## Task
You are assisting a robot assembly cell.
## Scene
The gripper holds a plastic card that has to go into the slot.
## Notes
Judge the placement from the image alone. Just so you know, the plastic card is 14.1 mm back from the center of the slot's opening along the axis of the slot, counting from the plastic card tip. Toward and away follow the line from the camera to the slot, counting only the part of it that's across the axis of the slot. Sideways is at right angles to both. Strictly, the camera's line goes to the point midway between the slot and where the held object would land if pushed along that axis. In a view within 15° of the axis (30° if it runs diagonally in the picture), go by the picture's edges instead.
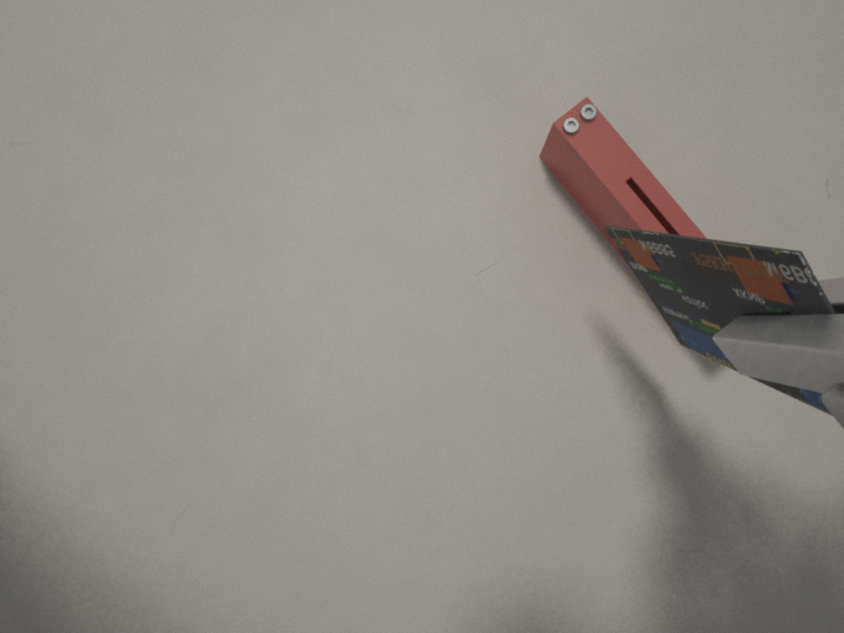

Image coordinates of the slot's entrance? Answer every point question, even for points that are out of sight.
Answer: [675, 235]
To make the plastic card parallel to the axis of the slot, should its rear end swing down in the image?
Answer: no
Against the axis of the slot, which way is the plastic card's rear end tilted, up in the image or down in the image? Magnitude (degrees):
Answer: down, 19°
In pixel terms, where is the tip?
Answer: [644, 287]
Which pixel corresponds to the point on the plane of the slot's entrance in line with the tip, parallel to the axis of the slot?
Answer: [632, 291]
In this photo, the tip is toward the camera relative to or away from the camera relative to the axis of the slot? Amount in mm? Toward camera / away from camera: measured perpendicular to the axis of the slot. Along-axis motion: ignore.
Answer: toward, 24 mm
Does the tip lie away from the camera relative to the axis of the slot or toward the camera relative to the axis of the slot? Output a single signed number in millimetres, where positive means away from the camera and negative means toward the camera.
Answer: -24
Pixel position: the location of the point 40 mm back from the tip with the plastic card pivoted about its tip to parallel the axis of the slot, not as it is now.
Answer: [691, 270]
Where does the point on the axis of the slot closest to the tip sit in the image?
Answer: [691, 227]
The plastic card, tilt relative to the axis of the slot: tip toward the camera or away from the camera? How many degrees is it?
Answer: toward, 3°
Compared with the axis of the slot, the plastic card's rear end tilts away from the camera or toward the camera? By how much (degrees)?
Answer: away, 3°
